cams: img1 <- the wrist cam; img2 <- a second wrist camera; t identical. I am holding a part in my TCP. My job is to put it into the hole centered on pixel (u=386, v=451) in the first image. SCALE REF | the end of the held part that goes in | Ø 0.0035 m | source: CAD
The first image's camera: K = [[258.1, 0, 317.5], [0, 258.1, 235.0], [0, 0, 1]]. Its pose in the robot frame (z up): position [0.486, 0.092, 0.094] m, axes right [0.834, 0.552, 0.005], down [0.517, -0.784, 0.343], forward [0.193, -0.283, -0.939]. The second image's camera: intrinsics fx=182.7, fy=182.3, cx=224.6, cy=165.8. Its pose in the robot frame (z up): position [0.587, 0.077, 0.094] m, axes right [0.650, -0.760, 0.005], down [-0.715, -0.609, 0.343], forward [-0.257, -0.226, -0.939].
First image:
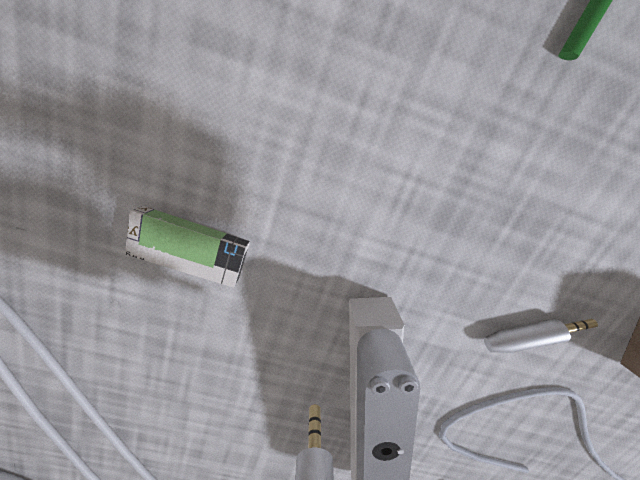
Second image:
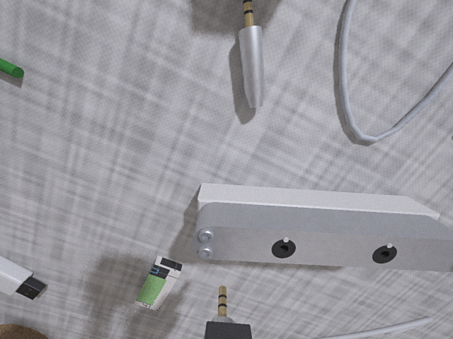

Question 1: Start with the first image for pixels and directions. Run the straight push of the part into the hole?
No. Shift the part 21.1 mm right and 24.4 mm to the far side. Then push it straight in.
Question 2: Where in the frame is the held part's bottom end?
[314, 406]
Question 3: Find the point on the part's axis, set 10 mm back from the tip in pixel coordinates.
[314, 442]
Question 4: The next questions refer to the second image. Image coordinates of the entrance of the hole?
[283, 249]
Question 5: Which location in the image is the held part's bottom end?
[222, 287]
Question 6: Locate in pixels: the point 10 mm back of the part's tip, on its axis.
[222, 312]
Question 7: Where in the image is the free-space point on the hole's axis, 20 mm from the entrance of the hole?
[304, 301]
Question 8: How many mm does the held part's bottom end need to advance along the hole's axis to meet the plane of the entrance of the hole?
0.2 mm
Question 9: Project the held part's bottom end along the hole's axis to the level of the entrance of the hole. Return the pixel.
[222, 287]
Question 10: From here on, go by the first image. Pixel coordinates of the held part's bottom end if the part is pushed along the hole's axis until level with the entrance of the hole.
[314, 406]
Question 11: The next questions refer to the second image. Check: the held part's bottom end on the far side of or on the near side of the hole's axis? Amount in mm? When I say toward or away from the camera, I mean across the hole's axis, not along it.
16.8 mm to the far side
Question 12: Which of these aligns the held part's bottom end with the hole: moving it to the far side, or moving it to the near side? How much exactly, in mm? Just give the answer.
16.8 mm to the near side
